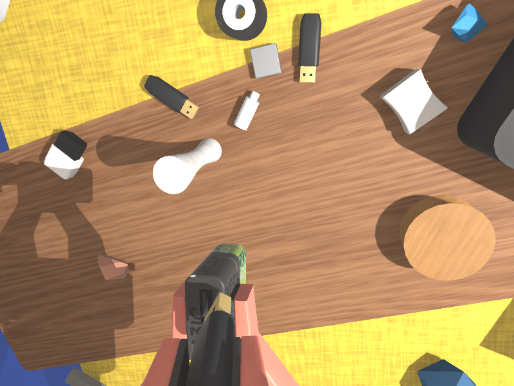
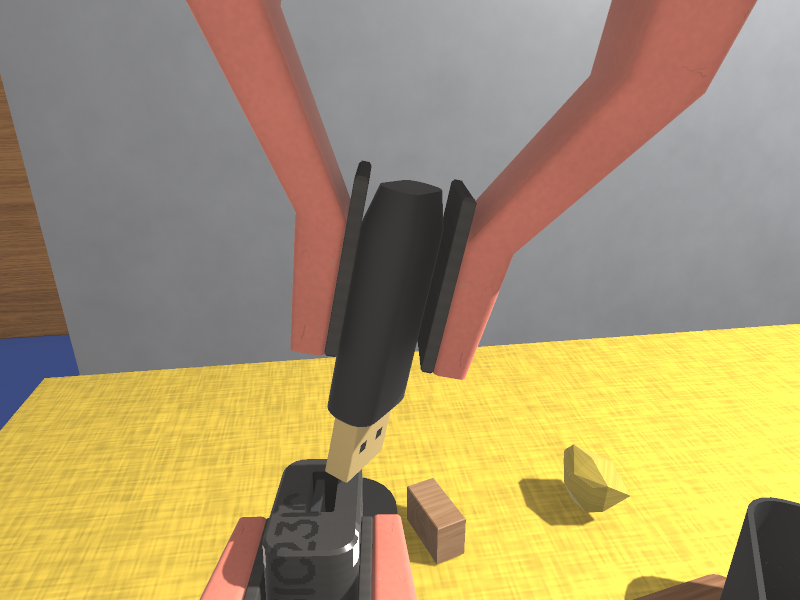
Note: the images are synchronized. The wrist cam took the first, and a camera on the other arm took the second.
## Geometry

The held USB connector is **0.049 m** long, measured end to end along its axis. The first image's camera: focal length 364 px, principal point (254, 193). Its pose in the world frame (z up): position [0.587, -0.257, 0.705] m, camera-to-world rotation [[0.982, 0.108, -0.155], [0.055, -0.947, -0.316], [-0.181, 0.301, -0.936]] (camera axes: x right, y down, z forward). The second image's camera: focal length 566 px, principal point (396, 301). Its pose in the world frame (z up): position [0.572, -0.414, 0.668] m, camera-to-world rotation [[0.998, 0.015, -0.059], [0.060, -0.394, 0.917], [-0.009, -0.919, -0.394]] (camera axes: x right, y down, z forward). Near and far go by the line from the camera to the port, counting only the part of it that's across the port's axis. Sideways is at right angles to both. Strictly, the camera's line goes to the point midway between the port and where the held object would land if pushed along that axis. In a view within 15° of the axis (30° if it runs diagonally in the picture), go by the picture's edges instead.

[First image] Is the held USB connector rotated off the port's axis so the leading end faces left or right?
Left
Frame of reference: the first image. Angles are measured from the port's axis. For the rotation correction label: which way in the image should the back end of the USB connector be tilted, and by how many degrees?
Left, 14°
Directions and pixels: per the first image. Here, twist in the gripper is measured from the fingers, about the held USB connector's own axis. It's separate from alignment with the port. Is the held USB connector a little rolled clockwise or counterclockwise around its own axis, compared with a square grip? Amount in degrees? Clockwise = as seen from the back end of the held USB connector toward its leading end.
Clockwise, 30°
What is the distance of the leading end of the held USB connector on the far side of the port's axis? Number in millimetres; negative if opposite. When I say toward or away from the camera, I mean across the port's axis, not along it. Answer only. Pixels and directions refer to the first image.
-4.4
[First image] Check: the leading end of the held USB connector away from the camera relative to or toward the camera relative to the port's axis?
Toward
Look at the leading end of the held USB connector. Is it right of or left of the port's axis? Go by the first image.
Right
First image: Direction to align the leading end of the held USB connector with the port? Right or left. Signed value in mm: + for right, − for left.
-3.7
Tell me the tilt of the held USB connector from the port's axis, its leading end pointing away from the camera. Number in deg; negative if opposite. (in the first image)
-1
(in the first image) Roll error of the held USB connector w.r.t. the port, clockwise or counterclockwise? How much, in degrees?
Clockwise, 30°
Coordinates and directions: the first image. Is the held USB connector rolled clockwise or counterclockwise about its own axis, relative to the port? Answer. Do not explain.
Clockwise
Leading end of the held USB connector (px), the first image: (217, 308)
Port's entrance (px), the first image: (206, 306)
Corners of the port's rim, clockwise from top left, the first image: (199, 289), (212, 290), (213, 322), (200, 321)
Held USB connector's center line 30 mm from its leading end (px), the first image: (209, 375)
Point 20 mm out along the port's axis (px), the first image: (186, 336)
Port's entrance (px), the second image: (322, 490)
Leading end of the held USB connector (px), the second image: (354, 460)
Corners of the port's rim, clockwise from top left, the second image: (312, 471), (339, 471), (334, 512), (304, 512)
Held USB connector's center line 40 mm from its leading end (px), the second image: (399, 245)
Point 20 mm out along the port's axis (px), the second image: (318, 383)
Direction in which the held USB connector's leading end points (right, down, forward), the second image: [-0.20, 0.91, 0.37]
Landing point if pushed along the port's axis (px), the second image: (354, 483)
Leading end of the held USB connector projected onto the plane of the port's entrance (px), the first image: (221, 302)
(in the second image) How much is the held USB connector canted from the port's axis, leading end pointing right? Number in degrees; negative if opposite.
-10
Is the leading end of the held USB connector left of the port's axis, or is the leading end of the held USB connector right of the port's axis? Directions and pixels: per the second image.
Right
